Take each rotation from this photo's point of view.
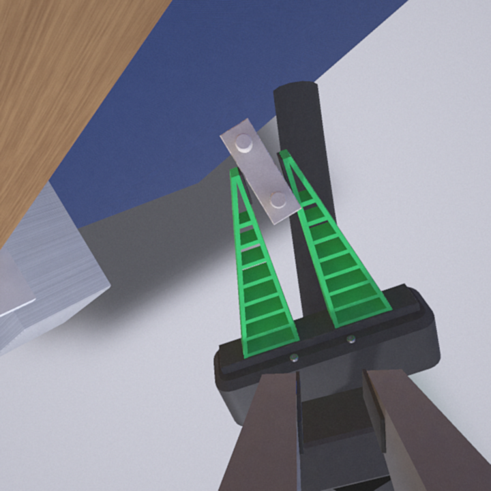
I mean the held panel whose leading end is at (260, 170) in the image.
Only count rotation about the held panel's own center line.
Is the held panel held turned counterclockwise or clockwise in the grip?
Counterclockwise
